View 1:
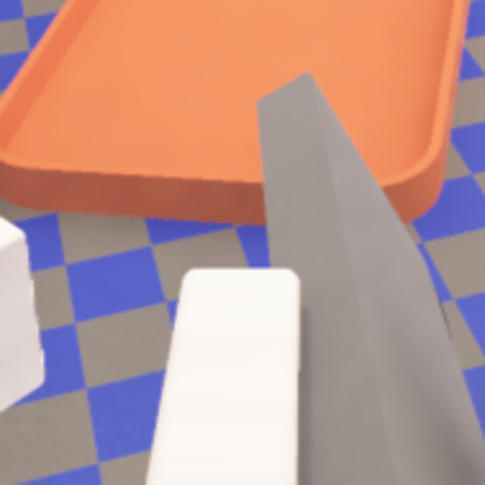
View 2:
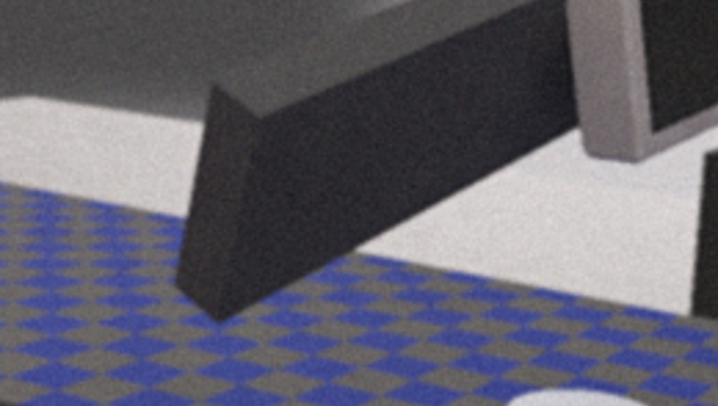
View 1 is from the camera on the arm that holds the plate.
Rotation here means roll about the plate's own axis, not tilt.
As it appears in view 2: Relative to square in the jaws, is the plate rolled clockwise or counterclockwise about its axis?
clockwise
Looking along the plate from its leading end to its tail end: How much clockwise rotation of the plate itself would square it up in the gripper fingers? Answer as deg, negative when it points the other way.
-30
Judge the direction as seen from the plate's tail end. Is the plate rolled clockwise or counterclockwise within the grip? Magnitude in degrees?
30° counterclockwise
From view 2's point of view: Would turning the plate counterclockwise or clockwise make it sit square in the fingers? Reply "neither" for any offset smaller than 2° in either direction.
counterclockwise
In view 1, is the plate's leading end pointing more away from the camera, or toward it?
away
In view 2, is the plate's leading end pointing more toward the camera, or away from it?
toward
